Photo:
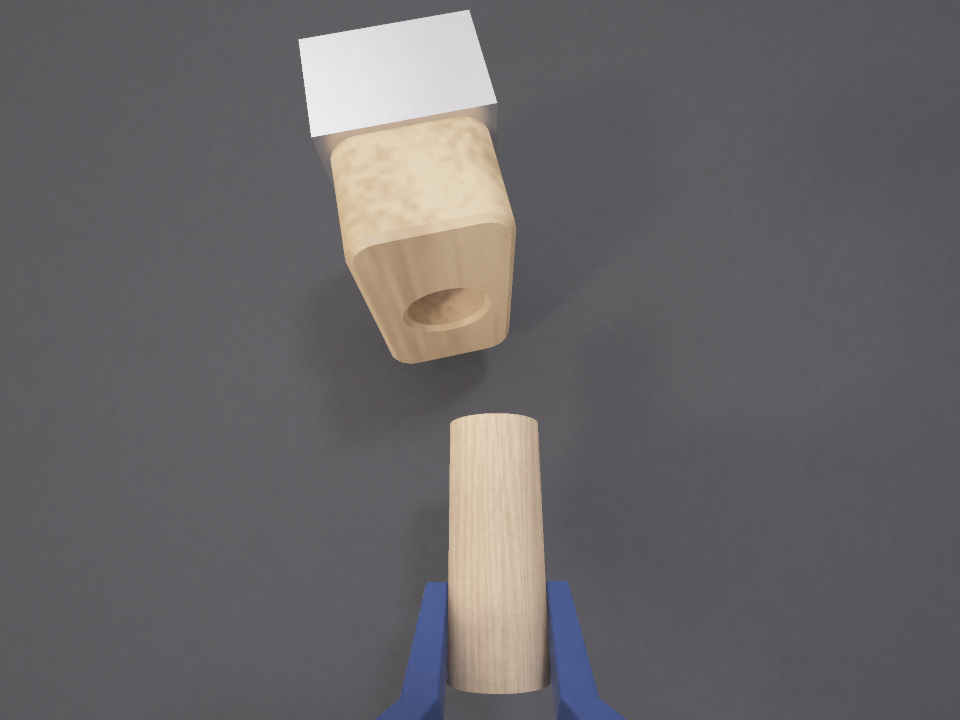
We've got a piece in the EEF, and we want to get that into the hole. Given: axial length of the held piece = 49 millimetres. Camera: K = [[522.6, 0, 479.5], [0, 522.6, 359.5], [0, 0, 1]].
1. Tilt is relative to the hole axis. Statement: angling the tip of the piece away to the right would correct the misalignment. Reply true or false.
false
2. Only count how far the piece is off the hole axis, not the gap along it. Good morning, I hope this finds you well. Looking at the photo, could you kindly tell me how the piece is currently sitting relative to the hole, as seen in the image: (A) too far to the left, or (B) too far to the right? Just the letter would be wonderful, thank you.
B
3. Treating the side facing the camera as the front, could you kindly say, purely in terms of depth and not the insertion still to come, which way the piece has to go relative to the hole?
Toward the back
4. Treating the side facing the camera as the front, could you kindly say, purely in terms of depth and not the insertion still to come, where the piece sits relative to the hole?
In front of it
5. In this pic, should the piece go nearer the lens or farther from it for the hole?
Farther
